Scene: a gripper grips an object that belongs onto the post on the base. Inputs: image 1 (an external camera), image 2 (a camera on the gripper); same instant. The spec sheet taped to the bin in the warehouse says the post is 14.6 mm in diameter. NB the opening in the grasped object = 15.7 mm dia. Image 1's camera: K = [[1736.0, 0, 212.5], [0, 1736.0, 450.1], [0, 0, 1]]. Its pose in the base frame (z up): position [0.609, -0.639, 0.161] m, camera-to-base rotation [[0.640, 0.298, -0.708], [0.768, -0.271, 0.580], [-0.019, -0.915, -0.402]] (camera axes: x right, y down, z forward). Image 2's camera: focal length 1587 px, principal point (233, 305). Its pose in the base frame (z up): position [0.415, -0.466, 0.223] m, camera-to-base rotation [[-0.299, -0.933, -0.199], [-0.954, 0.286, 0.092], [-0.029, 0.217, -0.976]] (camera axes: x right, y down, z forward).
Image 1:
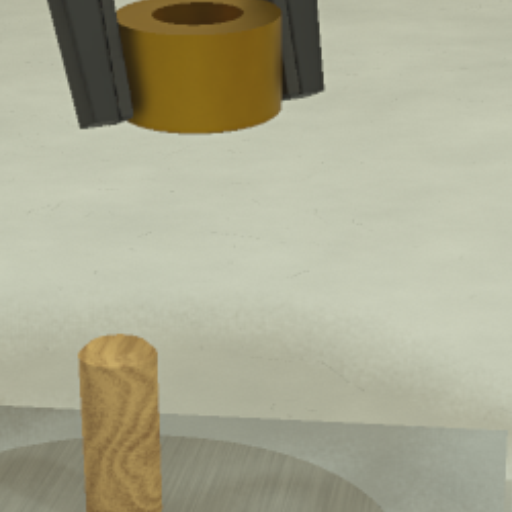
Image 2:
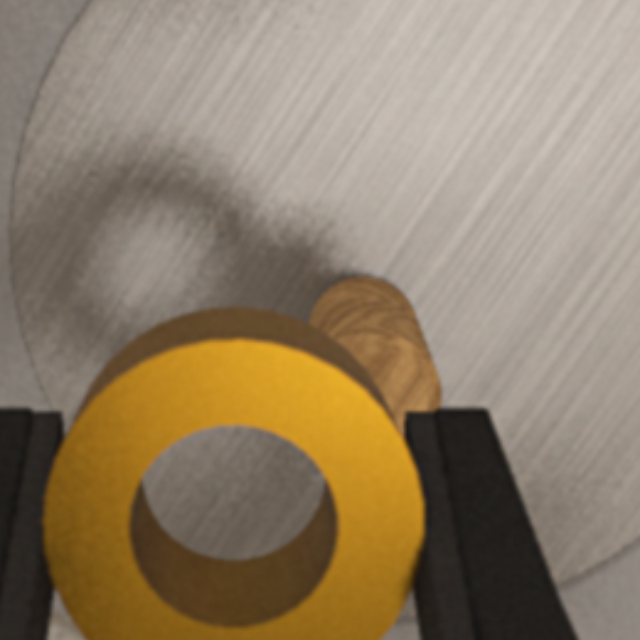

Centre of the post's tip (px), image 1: (117, 344)
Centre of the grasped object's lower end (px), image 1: (199, 109)
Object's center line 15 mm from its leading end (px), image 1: (197, 23)
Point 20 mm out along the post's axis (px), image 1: (112, 239)
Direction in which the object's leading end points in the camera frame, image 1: [0.02, 0.88, 0.47]
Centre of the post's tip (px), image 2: (378, 400)
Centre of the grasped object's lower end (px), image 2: (233, 471)
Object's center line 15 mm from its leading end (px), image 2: (233, 521)
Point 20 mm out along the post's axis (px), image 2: (390, 455)
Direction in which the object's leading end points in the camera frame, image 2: [0.00, -0.15, 0.99]
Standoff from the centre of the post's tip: 43 mm
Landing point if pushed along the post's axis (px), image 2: (245, 347)
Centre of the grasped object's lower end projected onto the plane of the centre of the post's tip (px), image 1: (205, 342)
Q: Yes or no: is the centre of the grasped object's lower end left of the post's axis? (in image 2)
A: Yes
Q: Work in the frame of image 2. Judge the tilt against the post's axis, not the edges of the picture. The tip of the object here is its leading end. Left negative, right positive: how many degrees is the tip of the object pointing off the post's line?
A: -2°
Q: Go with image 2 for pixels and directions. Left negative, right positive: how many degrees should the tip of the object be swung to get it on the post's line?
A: 2°
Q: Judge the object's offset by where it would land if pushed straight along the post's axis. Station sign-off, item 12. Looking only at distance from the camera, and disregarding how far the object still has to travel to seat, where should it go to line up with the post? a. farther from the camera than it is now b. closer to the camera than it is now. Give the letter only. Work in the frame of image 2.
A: a
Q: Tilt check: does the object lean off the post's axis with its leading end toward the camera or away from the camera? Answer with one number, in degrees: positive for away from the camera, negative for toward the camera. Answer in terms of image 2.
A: 4
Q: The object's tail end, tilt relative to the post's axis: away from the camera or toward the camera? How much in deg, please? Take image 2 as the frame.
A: Toward, 4°
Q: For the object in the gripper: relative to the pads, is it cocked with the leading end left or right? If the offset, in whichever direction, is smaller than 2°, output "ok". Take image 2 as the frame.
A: ok
